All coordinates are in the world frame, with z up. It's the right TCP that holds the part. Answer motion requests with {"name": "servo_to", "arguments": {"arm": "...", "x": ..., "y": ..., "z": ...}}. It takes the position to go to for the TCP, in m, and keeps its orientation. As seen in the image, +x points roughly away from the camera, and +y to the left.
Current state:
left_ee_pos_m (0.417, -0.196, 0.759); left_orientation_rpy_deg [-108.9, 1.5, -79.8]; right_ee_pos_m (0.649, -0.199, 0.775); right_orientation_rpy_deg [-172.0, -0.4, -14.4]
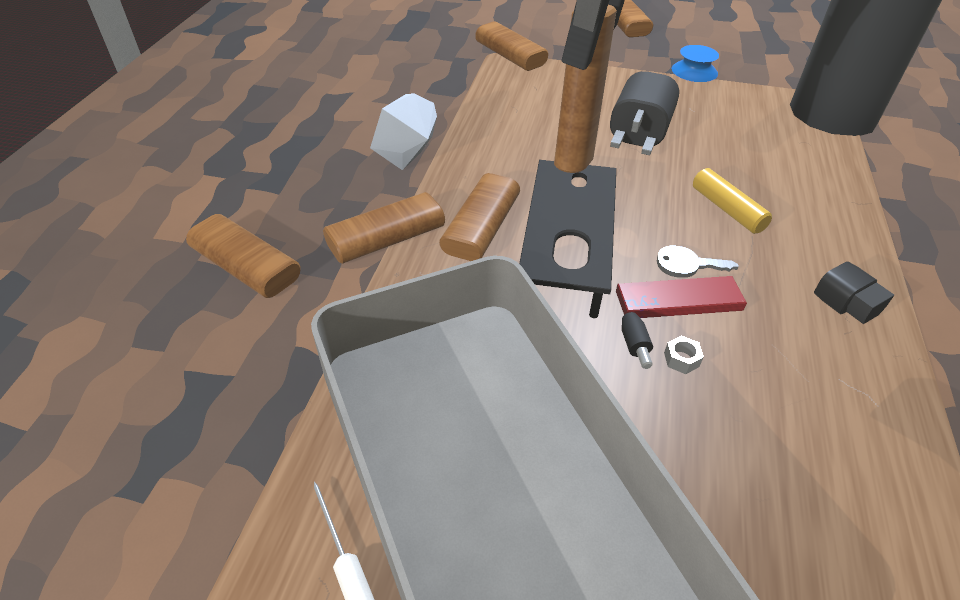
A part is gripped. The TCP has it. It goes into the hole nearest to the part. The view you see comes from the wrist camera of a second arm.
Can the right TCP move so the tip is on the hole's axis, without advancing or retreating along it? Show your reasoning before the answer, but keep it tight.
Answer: Now at (0.649, -0.199, 0.775)
Move by (0.000, -0.005, 0.000)
x: 0.649 + 0.000 = 0.649
y: -0.199 - 0.005 = -0.204
z: 0.775 + 0.000 = 0.775
Final answer: {"name": "servo_to", "arguments": {"arm": "right", "x": 0.649, "y": -0.204, "z": 0.775}}
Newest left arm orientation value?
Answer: [-108.9, 1.5, -79.8]
